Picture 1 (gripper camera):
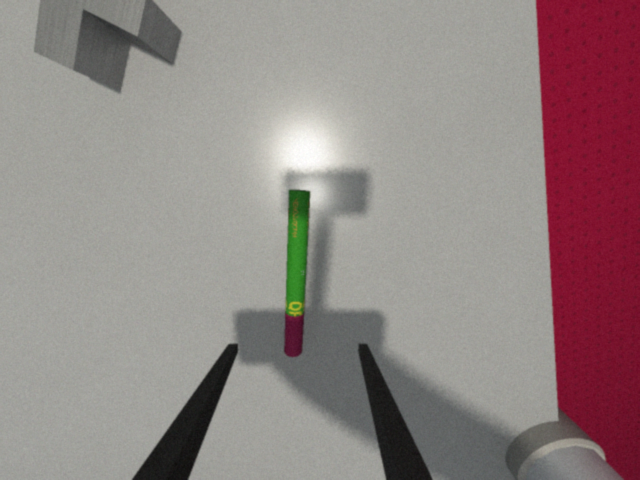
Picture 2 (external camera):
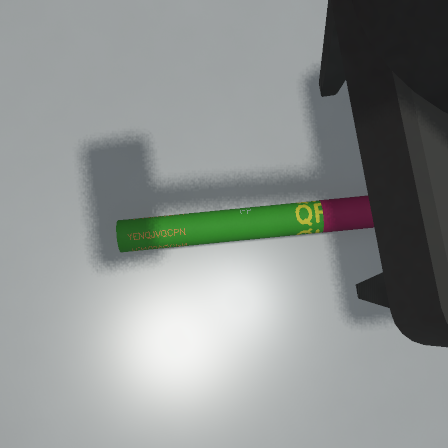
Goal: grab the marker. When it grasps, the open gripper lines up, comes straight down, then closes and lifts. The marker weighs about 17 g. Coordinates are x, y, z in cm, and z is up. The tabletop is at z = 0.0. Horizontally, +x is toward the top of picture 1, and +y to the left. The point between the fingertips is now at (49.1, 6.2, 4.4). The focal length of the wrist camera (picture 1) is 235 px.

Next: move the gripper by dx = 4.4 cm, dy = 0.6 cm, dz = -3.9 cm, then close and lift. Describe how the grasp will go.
It's held firmly, and lifts cleanly.
